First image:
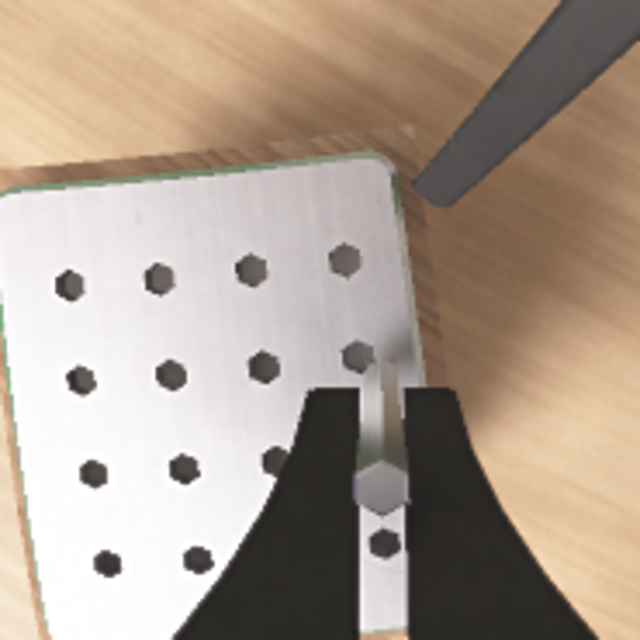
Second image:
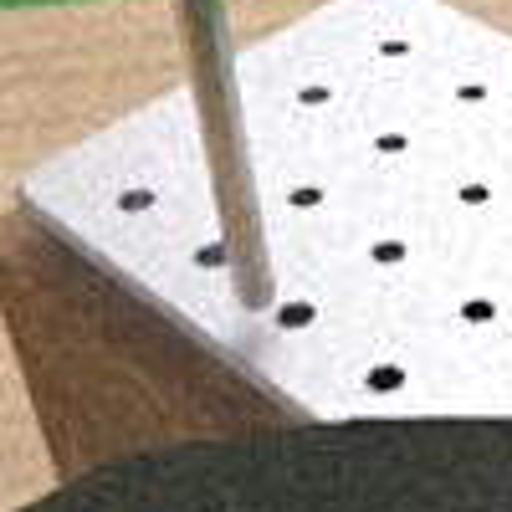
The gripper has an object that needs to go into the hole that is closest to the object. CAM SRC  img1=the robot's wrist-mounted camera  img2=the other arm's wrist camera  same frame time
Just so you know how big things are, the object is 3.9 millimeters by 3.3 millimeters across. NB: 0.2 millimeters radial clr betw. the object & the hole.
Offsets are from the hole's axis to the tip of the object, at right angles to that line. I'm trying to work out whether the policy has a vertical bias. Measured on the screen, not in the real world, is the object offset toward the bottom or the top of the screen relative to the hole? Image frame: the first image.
Bottom

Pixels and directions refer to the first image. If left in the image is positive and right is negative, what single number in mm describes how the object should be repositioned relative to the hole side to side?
+2.7 mm
